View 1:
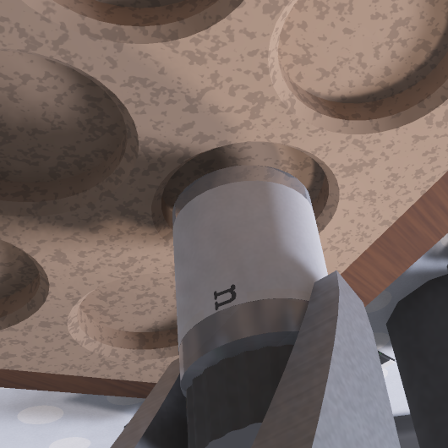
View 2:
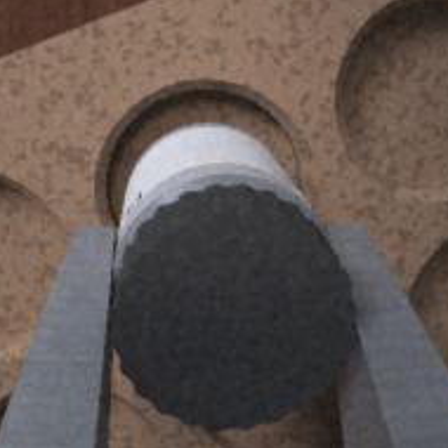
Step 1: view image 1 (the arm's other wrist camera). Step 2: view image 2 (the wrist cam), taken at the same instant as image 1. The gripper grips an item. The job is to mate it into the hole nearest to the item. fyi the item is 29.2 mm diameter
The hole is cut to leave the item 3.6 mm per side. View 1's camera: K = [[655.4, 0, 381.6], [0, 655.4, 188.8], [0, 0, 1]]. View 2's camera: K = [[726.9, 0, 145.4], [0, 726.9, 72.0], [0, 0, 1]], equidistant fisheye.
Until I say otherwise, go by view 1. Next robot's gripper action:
It's lined up and straight, so push it straight in.
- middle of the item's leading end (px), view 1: [242, 205]
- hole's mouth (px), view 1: [249, 208]
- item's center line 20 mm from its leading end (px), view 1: [253, 281]
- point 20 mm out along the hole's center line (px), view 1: [260, 283]
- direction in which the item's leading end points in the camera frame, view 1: [-0.24, -0.74, 0.63]
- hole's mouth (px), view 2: [204, 189]
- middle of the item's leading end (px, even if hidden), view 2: [206, 199]
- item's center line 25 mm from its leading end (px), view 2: [216, 244]
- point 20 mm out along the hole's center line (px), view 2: [212, 222]
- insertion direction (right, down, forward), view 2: [0.02, -0.10, 1.00]
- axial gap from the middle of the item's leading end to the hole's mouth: 0.000 m
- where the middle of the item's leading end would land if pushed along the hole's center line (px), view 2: [206, 199]
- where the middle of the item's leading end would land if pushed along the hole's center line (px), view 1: [242, 204]
